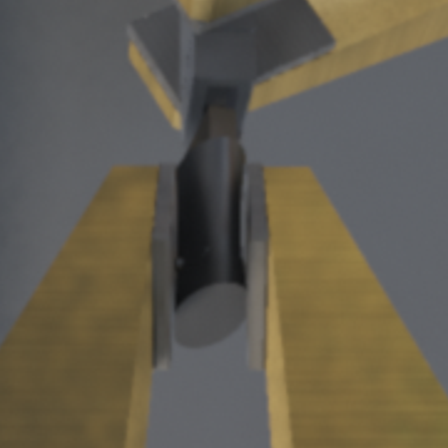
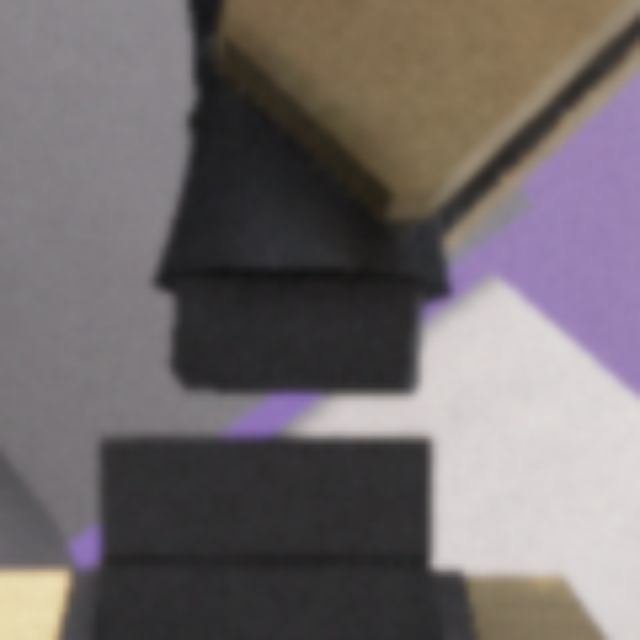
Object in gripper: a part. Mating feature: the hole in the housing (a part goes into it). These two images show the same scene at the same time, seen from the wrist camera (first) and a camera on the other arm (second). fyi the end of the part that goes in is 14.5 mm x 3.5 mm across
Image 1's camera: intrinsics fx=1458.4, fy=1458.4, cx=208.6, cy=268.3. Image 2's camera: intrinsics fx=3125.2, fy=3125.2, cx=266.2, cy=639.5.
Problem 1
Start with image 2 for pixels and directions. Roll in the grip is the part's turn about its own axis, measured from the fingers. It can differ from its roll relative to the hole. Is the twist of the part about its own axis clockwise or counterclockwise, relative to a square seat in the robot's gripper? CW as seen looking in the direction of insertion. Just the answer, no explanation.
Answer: clockwise
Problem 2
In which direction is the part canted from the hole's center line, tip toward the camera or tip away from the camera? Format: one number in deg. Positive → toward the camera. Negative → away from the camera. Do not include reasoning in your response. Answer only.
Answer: 1
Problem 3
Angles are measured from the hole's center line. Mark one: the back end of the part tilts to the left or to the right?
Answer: right
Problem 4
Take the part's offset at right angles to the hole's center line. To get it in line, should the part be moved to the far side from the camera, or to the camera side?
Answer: To the camera side, 2 mm.
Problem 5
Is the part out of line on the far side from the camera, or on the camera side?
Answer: On the far side from the camera, 2 mm.
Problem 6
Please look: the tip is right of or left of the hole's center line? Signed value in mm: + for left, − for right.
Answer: -2
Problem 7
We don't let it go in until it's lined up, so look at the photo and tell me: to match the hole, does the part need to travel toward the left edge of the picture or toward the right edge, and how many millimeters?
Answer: Toward the left edge, 2 mm
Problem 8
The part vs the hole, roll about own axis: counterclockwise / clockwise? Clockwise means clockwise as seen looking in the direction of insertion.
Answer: clockwise
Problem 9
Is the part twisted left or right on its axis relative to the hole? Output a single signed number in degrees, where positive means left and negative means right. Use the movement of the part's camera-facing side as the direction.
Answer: 10
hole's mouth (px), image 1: x=217, y=115
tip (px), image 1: x=206, y=136
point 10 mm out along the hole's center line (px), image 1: x=218, y=181
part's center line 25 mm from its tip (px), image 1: x=209, y=304
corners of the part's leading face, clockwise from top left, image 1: x=209, y=105, x=234, y=108, x=204, y=165, x=180, y=161
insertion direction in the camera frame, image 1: [-0.02, -0.91, 0.41]
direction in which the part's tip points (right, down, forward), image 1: [-0.01, -0.88, 0.48]
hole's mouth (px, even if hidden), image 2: x=266, y=449
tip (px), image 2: x=293, y=387
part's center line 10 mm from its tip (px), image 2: x=306, y=226
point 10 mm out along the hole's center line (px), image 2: x=266, y=284
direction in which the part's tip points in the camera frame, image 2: [-0.08, 0.98, -0.18]
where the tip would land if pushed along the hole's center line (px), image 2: x=293, y=455
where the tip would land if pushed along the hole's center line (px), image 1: x=206, y=109
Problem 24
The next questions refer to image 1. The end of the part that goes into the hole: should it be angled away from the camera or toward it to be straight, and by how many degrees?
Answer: Toward the camera, 4°
